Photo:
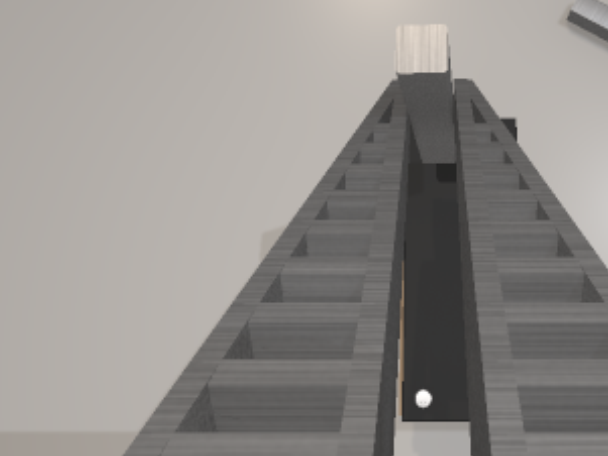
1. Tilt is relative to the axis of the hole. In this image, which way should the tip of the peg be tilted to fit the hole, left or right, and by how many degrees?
Left, 3.3 degrees
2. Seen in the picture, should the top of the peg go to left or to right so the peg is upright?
right
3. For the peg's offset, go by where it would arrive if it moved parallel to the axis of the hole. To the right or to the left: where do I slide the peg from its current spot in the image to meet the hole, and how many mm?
To the right, 4.5 mm
